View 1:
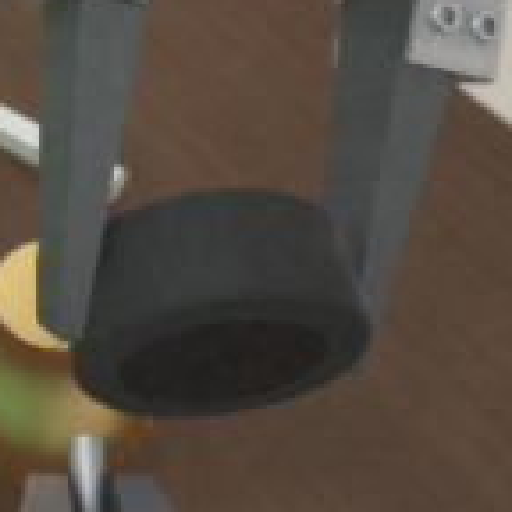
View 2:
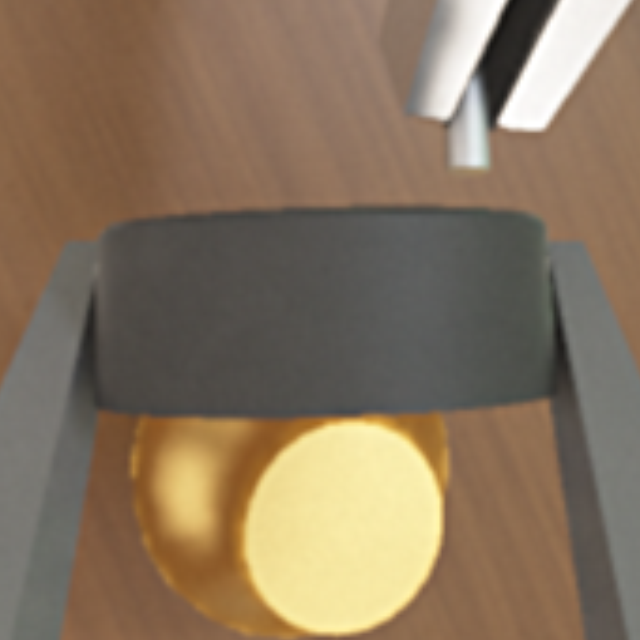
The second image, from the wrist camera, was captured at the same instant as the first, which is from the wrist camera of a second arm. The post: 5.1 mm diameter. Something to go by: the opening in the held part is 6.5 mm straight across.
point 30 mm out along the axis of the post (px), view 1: (78, 255)
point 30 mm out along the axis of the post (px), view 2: (474, 445)
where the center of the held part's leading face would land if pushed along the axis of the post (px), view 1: (229, 426)

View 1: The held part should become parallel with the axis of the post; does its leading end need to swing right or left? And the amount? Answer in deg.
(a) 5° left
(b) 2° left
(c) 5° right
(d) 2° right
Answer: a
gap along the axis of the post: 9.0 mm
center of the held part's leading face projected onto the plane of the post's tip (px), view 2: (323, 138)
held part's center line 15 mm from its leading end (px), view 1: (201, 274)
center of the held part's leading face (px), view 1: (221, 364)
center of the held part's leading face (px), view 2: (322, 224)
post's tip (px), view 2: (466, 170)
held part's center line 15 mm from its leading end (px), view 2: (326, 378)

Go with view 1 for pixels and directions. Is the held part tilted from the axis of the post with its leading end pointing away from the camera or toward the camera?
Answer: toward

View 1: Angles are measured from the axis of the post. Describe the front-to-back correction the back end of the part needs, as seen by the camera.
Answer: Leaning toward the camera
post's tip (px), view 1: (86, 440)

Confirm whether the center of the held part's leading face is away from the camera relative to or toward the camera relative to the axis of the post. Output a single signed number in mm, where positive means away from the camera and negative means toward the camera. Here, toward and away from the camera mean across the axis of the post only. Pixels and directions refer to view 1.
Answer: -4.8

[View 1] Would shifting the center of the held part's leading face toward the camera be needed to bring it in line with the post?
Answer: no
